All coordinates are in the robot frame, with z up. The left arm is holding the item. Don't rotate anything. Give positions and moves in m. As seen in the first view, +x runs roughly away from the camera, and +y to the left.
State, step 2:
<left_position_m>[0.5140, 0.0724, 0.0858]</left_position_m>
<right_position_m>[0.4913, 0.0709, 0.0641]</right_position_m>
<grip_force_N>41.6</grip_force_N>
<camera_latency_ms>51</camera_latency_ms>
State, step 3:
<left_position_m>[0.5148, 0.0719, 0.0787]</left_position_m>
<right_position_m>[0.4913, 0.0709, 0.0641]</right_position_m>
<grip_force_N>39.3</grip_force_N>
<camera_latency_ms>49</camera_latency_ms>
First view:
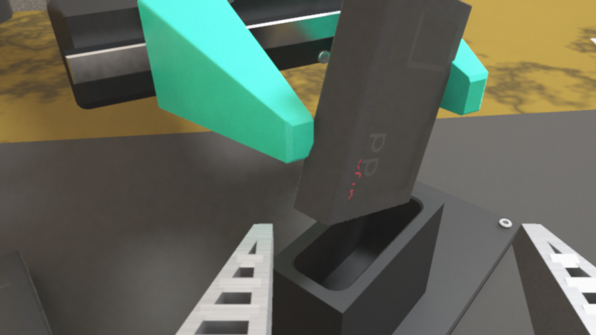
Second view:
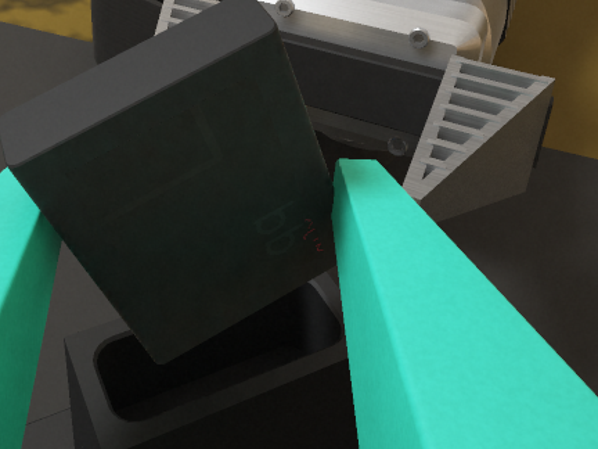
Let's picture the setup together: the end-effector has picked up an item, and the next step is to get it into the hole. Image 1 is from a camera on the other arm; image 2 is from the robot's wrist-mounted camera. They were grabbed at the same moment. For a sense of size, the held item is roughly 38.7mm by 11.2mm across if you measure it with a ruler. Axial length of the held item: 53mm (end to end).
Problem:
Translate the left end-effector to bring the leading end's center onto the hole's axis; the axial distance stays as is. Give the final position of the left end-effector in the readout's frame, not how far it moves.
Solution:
[0.5184, 0.0698, 0.0787]

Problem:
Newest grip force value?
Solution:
39.3 N
